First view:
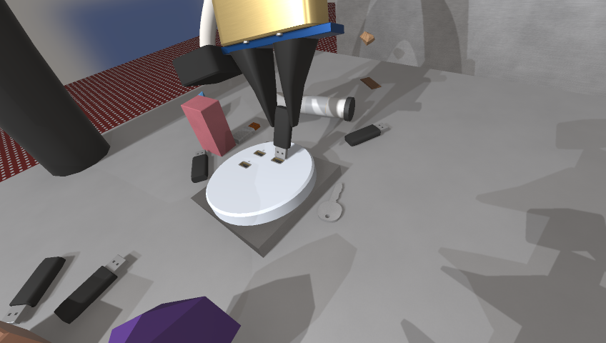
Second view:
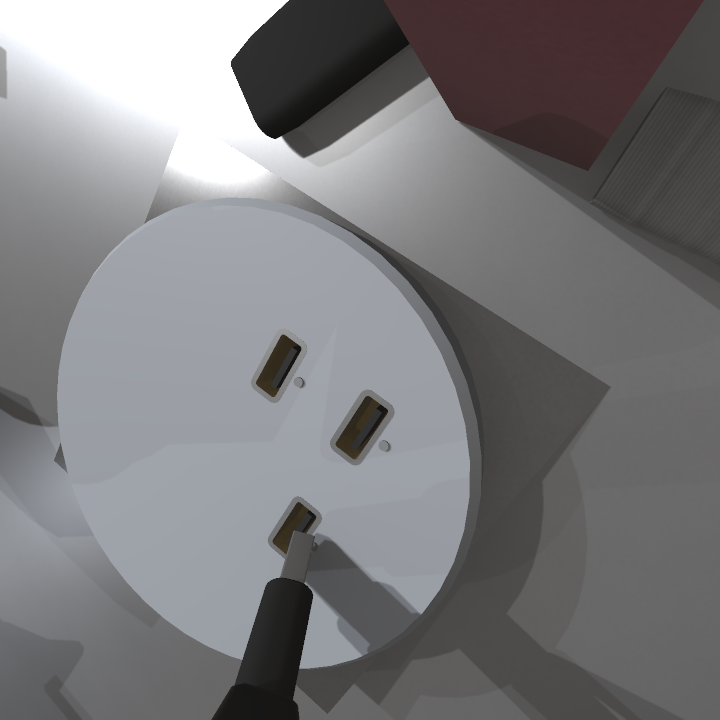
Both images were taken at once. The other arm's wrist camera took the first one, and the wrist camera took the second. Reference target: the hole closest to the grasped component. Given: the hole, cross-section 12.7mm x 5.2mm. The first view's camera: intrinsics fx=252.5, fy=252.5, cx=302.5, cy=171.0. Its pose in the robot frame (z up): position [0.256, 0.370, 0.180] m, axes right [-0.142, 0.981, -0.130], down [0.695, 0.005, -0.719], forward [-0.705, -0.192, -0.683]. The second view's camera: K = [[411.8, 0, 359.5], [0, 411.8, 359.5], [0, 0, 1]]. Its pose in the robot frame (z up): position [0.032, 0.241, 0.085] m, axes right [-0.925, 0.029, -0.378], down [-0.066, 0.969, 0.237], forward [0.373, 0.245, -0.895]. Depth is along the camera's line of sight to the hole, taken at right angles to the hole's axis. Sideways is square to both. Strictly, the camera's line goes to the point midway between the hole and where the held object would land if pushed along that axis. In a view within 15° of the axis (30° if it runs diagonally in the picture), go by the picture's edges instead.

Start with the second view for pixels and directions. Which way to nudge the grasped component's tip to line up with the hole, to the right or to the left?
Left
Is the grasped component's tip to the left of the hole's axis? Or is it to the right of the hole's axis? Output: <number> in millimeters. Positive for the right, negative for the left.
3.7
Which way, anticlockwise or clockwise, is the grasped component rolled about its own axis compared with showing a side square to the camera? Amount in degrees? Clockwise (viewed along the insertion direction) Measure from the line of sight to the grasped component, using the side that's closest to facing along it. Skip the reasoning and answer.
Clockwise, 2 degrees
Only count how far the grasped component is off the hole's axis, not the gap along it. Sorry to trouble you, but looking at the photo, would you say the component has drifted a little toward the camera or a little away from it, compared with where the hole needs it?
away
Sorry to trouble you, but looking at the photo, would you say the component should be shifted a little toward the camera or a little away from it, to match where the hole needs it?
toward
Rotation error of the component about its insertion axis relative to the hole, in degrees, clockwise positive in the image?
-13
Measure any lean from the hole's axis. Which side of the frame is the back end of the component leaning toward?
Right
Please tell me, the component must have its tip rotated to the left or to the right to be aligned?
To the right.
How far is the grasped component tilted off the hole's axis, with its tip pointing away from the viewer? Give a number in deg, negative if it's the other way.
-6
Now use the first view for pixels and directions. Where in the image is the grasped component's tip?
[280, 157]
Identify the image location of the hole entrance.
[277, 160]
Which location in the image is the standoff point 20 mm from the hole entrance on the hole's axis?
[271, 143]
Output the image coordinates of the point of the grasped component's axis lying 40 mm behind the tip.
[283, 118]
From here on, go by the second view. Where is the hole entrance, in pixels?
[293, 529]
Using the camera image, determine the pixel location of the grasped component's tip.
[298, 551]
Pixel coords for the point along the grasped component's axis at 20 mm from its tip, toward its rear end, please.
[272, 654]
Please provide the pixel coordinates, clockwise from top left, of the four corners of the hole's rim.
[298, 500], [317, 516], [289, 557], [271, 541]
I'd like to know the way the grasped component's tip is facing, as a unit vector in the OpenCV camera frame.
[0.09, -0.43, 0.90]
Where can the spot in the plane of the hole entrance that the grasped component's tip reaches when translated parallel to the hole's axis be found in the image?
[302, 546]
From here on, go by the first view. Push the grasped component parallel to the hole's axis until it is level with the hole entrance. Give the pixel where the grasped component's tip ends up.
[281, 158]
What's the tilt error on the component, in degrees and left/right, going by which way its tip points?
21° left
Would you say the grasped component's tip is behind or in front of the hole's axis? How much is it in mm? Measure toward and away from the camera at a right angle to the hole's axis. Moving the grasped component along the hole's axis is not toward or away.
Behind, 0.4 mm
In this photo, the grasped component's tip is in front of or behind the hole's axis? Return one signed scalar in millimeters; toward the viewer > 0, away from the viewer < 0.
-0.4
